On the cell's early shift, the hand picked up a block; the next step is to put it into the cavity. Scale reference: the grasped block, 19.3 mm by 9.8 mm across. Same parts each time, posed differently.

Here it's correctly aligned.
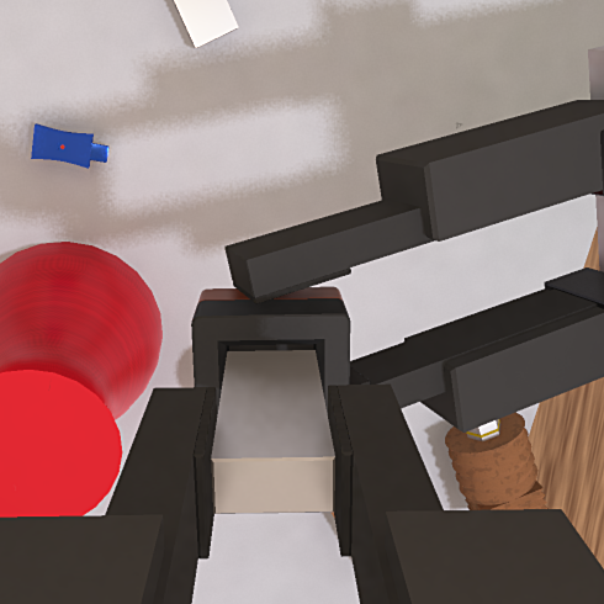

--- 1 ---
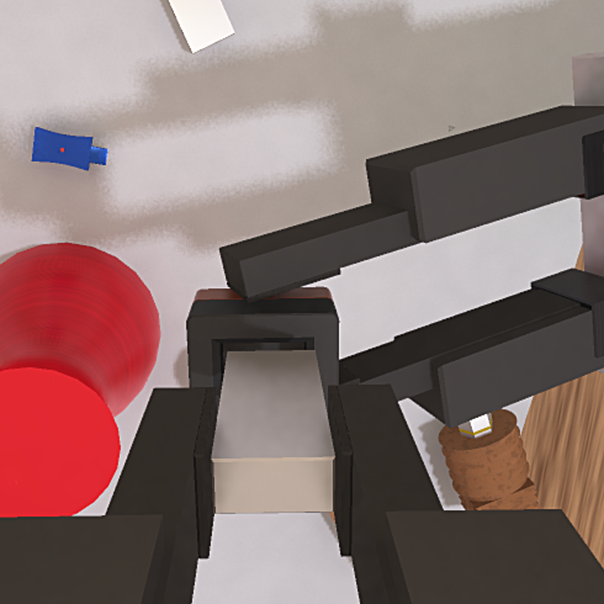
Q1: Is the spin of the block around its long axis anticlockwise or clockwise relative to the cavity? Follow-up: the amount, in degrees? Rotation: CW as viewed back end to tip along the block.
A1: 0°

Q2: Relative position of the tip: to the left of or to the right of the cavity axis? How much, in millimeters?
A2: Right, 1.8 mm

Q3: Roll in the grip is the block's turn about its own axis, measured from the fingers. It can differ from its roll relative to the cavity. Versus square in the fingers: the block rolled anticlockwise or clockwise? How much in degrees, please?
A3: 0°

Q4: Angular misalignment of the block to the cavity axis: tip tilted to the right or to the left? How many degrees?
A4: 0°

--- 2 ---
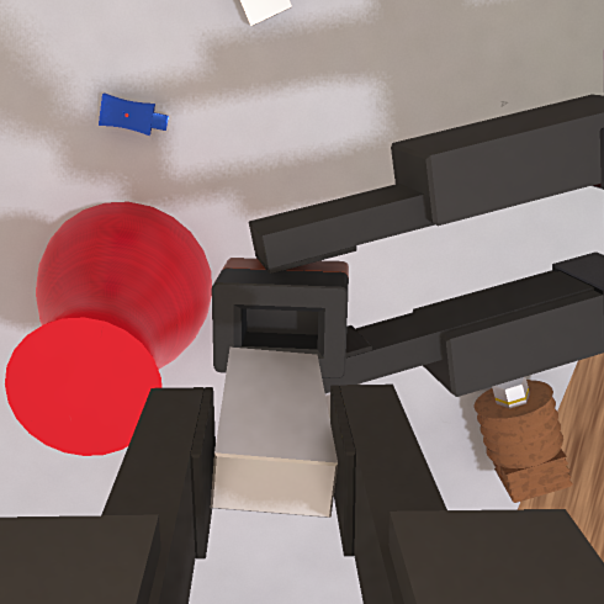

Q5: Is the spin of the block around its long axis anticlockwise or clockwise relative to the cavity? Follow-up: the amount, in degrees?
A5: Clockwise, 5°

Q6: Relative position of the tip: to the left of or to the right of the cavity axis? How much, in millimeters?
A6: Right, 0.7 mm

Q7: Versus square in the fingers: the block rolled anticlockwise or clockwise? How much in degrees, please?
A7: Clockwise, 6°

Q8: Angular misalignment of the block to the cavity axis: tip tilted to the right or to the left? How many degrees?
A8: Left, 6°

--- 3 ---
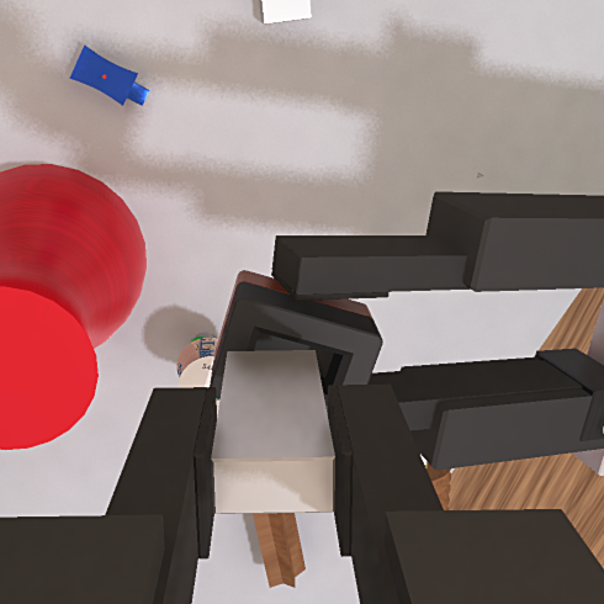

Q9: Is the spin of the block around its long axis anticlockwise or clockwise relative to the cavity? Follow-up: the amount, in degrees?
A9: Anticlockwise, 17°

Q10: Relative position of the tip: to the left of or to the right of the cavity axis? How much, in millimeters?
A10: Left, 5.4 mm

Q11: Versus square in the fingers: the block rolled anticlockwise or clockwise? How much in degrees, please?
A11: 0°

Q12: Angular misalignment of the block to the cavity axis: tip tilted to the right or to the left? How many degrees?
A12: Right, 1°

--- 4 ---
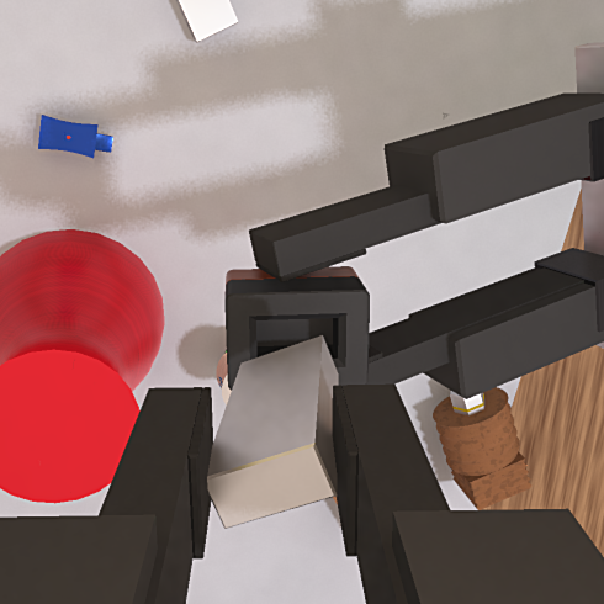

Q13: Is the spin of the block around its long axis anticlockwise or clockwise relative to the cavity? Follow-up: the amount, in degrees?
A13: Anticlockwise, 21°

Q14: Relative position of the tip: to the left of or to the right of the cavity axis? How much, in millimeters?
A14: Left, 3.2 mm

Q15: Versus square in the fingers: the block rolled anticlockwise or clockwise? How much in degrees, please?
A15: Anticlockwise, 21°

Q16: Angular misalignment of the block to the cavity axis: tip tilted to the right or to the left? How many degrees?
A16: Right, 8°

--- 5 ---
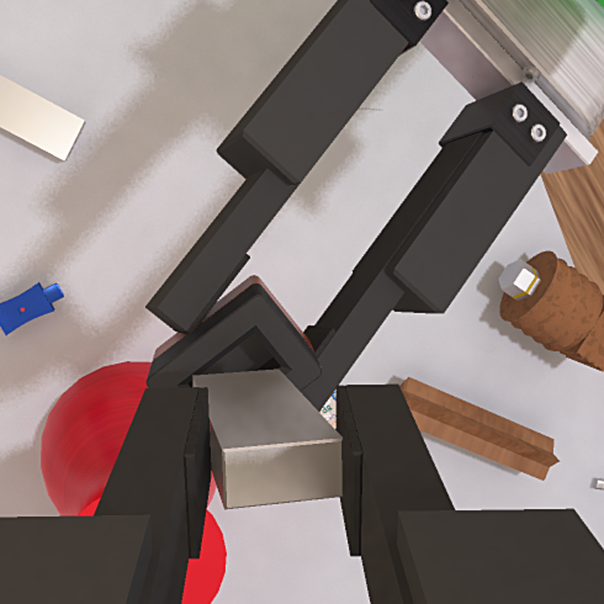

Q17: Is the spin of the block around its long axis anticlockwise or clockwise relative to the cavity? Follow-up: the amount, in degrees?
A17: Clockwise, 37°

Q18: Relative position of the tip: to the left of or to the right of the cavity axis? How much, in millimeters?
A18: Right, 0.3 mm

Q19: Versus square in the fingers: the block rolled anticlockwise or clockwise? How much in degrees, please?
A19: Anticlockwise, 1°

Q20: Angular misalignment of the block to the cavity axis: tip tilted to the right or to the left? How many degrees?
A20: Left, 8°

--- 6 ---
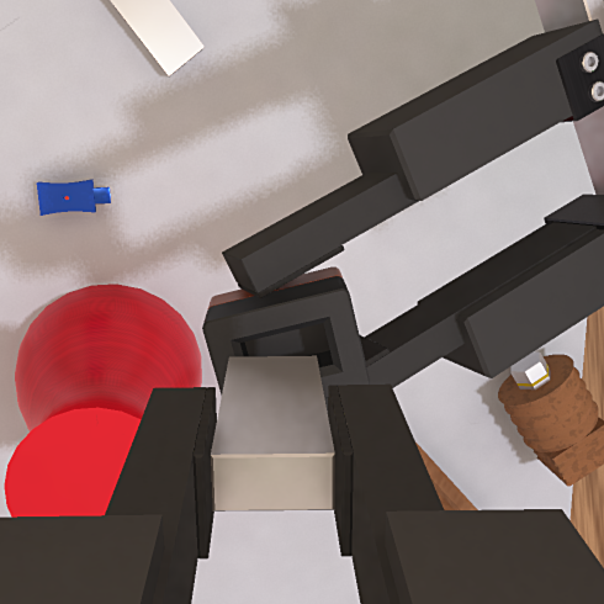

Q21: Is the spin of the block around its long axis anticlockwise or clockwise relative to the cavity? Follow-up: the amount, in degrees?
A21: Clockwise, 13°

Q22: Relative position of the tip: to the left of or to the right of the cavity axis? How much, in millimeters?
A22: Left, 3.3 mm

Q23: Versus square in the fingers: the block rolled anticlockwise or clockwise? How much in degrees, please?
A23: 0°

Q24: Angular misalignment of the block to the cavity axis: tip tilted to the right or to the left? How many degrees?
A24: 0°

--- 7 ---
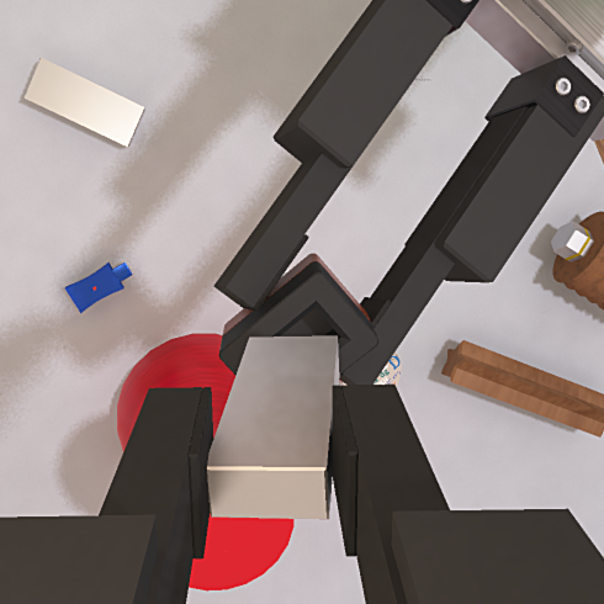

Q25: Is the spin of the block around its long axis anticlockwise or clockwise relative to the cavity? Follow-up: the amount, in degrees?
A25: Clockwise, 37°

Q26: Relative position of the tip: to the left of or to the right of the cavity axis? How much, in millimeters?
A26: Left, 1.1 mm

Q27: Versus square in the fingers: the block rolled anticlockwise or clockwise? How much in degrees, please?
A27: Anticlockwise, 3°

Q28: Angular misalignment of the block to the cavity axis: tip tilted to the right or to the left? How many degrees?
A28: Right, 8°
